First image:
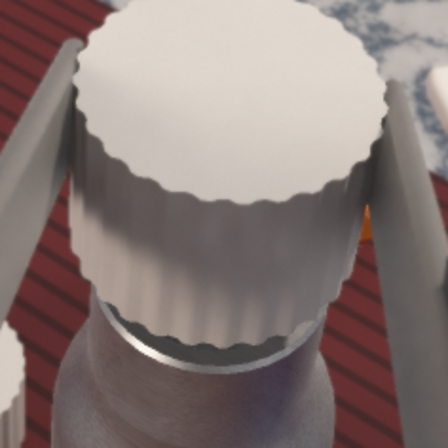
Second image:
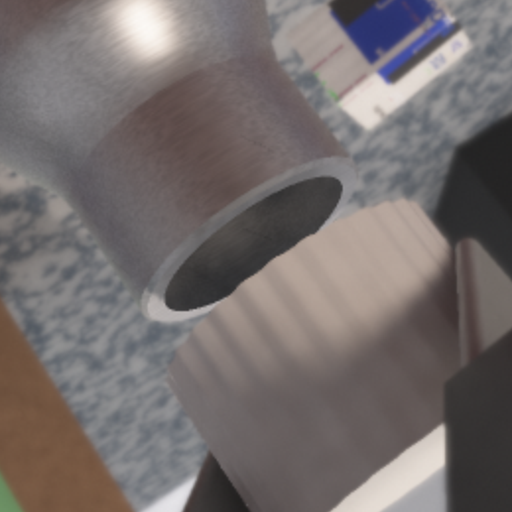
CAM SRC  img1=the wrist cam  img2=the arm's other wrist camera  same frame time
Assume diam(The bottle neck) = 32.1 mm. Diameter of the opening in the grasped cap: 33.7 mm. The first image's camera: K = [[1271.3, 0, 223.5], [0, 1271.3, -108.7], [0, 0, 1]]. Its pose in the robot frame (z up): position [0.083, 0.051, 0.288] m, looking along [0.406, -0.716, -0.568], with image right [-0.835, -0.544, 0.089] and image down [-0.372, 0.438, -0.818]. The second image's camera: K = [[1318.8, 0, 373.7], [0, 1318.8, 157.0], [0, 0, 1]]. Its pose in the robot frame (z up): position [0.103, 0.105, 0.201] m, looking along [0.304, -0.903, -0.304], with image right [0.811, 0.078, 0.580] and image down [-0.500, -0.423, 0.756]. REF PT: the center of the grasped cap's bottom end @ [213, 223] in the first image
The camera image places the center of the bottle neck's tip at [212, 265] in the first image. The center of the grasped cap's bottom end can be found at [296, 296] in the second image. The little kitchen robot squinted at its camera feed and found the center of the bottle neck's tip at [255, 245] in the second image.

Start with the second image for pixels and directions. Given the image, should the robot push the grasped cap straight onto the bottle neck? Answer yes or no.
Yes. It's lined up and straight, so guide it straight on.
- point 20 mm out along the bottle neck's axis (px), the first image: [225, 160]
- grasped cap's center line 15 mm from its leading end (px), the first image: [224, 141]
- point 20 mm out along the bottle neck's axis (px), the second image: [348, 375]
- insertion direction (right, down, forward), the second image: [-0.58, -0.76, 0.30]
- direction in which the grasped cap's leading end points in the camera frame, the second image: [-0.58, -0.76, 0.30]
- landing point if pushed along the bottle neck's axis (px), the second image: [257, 242]
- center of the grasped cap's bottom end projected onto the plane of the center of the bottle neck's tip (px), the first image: [208, 266]
